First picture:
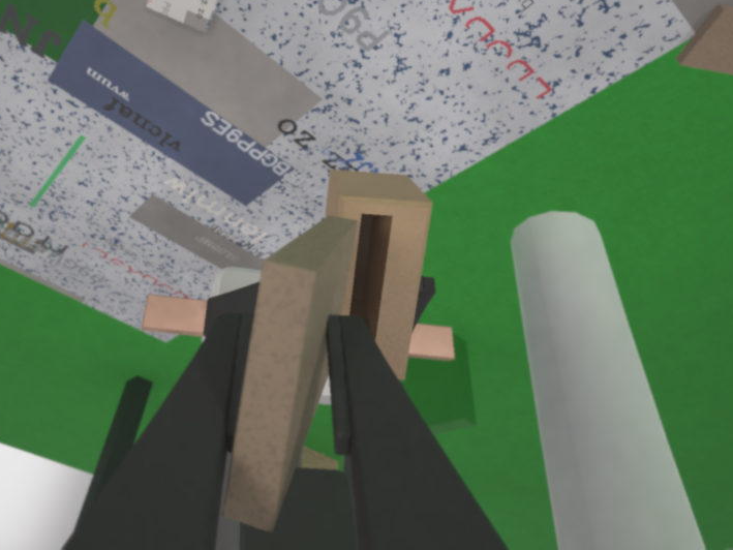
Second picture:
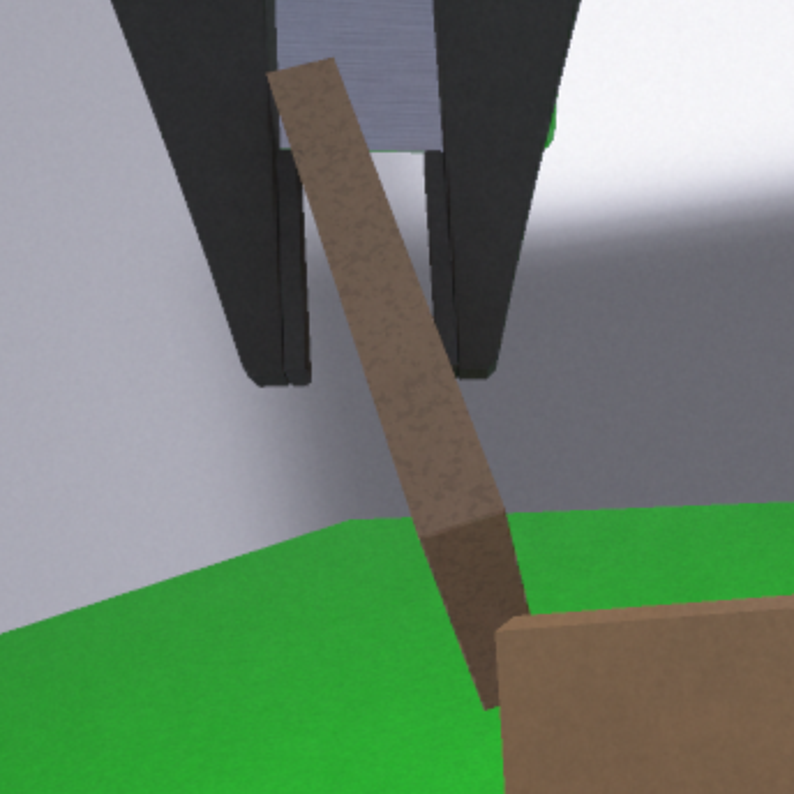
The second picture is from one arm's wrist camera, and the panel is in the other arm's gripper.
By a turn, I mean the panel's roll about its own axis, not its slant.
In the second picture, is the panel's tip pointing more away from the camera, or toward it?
toward
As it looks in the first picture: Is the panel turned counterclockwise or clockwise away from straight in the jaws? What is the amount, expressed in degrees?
clockwise, 9°
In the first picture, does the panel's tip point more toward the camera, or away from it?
away
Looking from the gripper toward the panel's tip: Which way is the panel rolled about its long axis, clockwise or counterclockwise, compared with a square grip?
clockwise
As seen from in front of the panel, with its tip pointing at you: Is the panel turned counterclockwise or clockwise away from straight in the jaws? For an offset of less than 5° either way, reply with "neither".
counterclockwise
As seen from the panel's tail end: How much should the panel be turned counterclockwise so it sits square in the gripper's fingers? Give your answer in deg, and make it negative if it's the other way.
9
